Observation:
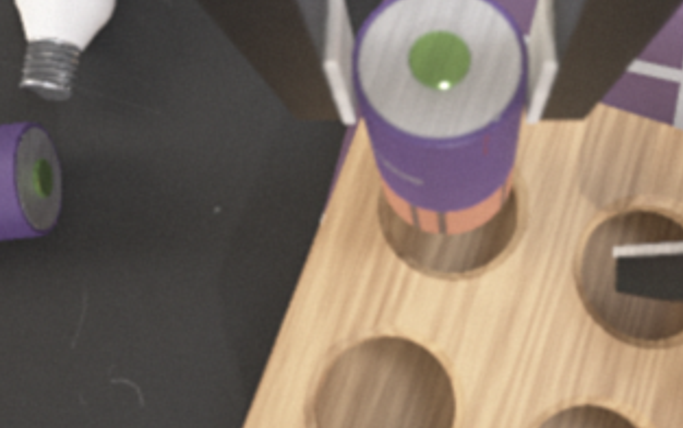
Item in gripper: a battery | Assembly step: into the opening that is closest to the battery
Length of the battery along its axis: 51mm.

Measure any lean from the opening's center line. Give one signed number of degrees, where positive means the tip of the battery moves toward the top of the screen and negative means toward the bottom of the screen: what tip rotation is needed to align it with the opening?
4
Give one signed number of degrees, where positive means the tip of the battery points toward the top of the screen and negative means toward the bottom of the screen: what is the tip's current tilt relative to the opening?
-4
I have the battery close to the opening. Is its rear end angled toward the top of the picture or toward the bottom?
Top
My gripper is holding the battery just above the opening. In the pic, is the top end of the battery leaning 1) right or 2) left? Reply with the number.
2
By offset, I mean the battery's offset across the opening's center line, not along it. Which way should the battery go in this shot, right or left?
It should go right.
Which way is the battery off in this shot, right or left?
It's off to the left.
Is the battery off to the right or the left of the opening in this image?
The left
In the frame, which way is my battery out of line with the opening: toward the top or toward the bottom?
top
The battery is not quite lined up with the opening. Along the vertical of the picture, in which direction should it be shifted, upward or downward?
Downward
